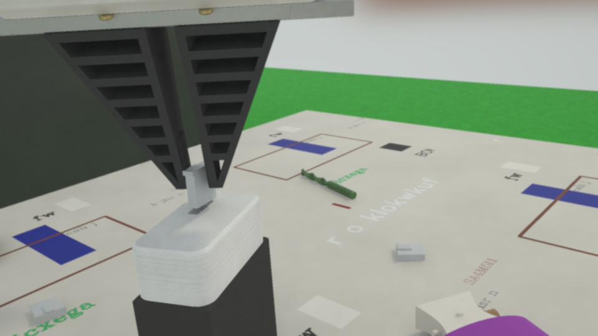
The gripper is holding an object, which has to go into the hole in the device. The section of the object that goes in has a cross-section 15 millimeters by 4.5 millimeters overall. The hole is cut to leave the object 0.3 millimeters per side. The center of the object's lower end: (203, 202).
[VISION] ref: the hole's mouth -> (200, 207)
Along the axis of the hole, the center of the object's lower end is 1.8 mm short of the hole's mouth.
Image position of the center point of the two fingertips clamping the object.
(201, 183)
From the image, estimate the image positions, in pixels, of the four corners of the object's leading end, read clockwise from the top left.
(188, 207), (208, 195), (217, 197), (197, 209)
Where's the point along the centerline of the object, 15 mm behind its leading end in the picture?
(199, 169)
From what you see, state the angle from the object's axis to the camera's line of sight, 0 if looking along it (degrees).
69.8°
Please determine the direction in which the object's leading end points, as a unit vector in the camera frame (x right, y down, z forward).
[0.05, 0.95, 0.30]
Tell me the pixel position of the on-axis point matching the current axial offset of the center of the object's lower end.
(200, 203)
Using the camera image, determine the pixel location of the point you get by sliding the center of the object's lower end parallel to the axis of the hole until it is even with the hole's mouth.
(203, 206)
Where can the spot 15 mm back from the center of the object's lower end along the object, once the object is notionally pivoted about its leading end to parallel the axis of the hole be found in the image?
(199, 169)
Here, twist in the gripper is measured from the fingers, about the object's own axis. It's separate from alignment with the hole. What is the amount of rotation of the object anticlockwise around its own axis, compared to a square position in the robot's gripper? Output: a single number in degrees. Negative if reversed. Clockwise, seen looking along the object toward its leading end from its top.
-21.8
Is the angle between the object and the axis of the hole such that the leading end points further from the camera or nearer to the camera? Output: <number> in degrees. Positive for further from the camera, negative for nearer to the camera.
-1.1
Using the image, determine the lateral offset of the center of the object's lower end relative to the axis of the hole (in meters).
0.0014 m
